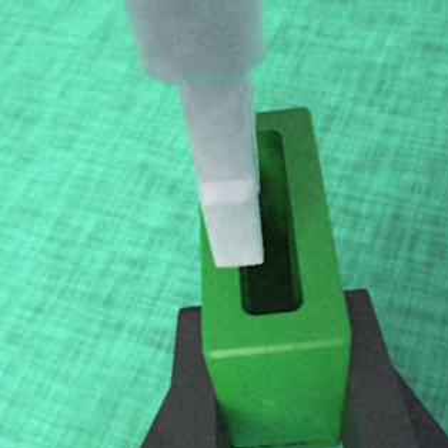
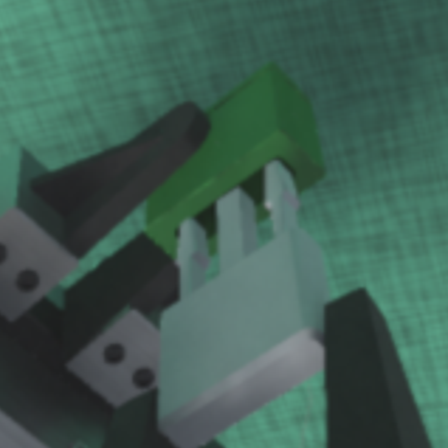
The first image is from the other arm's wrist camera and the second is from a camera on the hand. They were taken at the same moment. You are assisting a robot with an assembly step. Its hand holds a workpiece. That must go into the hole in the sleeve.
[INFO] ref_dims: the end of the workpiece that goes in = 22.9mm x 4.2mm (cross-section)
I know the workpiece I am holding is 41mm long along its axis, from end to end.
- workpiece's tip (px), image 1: [237, 182]
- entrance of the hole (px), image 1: [263, 212]
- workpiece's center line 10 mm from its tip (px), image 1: [224, 90]
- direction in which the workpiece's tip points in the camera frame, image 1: [0.10, 0.53, 0.84]
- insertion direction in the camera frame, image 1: [0.10, 0.53, 0.84]
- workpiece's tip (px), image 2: [235, 199]
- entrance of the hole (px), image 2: [234, 203]
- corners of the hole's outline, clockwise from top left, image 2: [170, 232], [279, 154], [299, 174], [192, 251]
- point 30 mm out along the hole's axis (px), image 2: [242, 334]
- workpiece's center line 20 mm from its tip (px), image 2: [240, 283]
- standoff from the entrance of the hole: 0.26 cm
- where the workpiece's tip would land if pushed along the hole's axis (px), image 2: [234, 190]
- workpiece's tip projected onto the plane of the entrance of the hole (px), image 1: [240, 201]

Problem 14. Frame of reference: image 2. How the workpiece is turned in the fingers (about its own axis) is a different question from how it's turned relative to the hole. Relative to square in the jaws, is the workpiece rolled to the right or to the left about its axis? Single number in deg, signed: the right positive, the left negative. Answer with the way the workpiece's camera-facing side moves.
-7

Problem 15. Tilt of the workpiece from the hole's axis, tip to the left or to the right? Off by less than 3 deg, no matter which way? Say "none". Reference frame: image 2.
none

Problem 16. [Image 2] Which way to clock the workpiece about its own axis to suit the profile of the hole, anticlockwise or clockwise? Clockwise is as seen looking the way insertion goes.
anticlockwise

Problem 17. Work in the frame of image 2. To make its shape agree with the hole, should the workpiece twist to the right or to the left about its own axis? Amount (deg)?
2 deg left

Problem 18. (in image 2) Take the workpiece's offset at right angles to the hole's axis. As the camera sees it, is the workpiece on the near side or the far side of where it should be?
the near side

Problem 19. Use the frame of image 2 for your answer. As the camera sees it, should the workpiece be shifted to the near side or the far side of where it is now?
the far side

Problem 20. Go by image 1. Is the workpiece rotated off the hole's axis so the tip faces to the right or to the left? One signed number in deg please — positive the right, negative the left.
0
